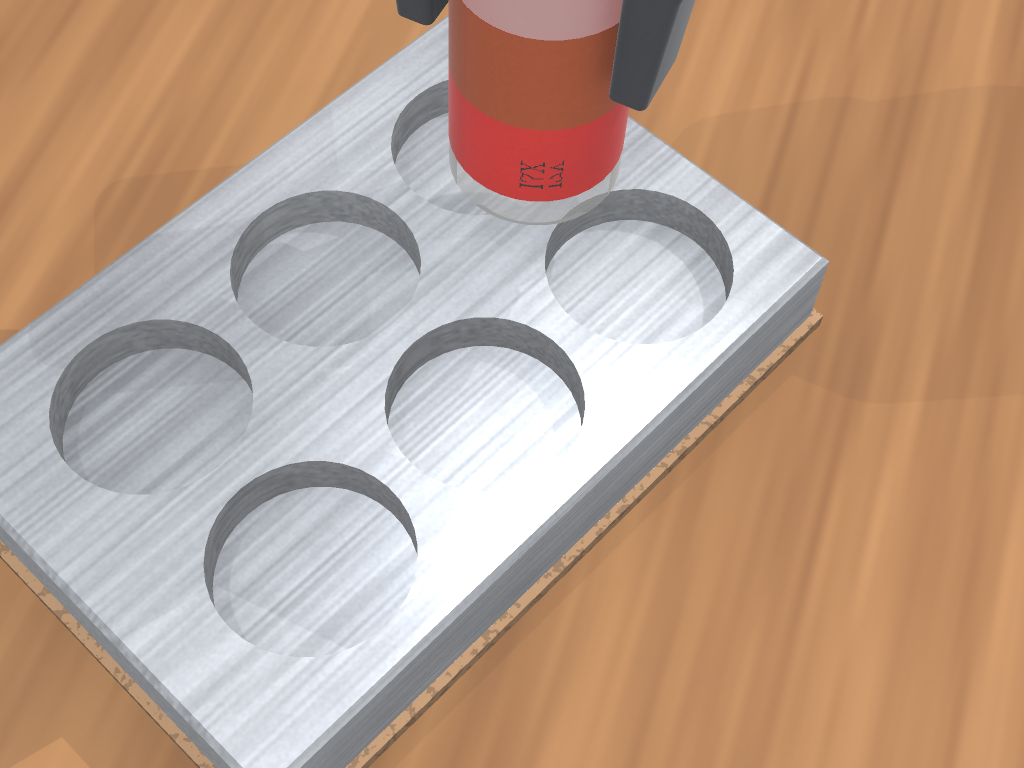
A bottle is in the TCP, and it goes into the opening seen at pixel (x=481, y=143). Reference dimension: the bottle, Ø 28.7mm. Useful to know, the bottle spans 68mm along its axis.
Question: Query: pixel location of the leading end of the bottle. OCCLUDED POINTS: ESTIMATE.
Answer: (534,163)
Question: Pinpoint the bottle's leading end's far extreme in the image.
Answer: (535,107)
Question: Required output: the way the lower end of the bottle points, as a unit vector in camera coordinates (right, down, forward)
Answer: [-0.04, 0.50, 0.86]
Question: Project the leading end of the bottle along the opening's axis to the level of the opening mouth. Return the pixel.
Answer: (532,200)
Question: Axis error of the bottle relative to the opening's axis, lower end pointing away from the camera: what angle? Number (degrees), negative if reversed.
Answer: 0
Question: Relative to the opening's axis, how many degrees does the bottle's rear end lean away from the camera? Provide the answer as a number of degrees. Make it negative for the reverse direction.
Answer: 0
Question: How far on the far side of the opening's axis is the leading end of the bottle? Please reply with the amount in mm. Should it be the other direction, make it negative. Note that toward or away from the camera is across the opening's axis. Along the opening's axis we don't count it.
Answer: -12.5
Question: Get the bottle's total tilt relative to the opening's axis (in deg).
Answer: 1°
